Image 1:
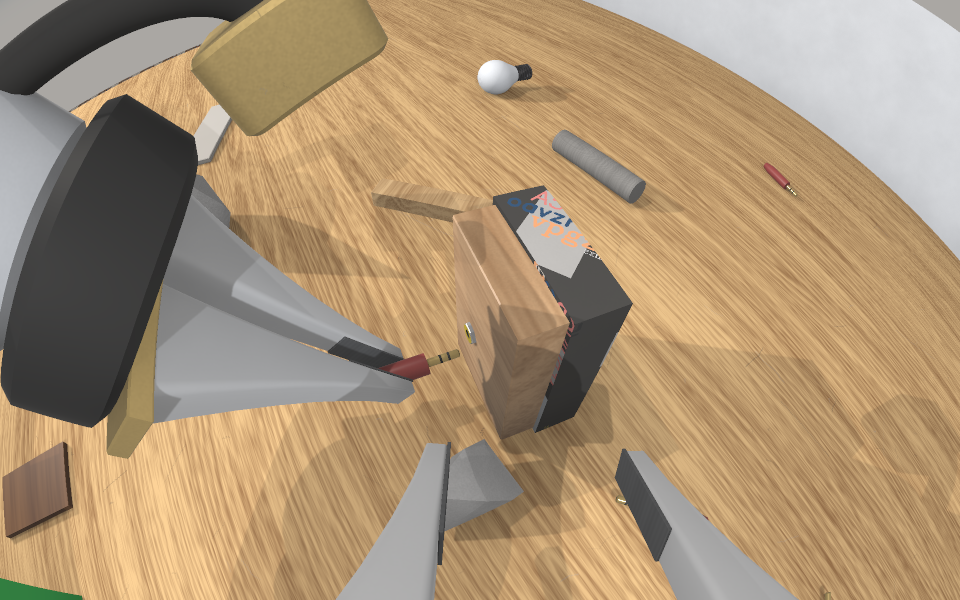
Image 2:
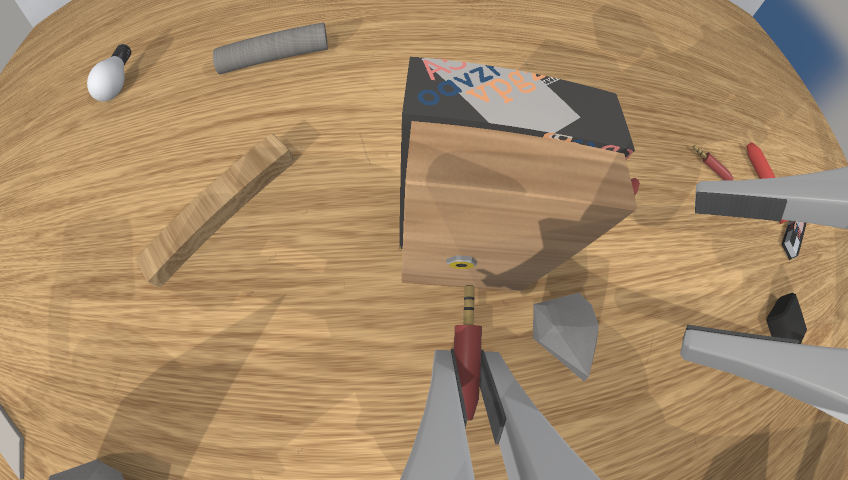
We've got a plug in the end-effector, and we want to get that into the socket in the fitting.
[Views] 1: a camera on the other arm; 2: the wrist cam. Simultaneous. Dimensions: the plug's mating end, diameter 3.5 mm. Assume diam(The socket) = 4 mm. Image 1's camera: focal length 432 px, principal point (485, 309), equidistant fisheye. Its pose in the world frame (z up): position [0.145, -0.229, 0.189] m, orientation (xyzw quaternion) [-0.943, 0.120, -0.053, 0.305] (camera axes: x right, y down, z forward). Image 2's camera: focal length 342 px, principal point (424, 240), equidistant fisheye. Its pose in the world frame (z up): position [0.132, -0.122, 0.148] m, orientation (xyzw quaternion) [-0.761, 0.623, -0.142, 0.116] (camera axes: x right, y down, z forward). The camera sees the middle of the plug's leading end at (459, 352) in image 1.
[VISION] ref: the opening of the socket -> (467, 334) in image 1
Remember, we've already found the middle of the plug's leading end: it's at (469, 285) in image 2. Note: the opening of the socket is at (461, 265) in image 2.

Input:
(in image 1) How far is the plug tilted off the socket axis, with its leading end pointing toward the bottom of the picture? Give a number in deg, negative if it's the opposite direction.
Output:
-1

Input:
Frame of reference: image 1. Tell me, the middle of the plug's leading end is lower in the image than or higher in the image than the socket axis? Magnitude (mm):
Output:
Lower, 6 mm

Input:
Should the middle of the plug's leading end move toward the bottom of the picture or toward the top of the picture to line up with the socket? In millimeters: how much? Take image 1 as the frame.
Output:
Up, 6 mm

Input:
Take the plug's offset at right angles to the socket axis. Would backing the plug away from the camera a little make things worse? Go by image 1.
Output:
Yes

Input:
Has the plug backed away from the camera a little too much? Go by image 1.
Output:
Yes

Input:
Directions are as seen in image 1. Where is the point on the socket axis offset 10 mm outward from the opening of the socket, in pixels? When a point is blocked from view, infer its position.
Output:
(444, 341)

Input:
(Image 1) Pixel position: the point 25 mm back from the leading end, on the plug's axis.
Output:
(401, 372)

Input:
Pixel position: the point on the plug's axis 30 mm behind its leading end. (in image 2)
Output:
(466, 373)

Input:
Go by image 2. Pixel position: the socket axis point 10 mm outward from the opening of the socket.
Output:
(460, 294)

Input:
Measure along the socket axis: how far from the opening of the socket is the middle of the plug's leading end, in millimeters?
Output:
5 mm

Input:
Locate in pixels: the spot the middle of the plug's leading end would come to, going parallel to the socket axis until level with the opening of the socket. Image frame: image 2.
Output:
(469, 270)

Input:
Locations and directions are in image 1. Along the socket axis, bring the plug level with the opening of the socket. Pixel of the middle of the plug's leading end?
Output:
(471, 348)

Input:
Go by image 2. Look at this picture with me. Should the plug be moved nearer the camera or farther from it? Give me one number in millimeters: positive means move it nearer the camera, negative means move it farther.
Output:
+6 mm
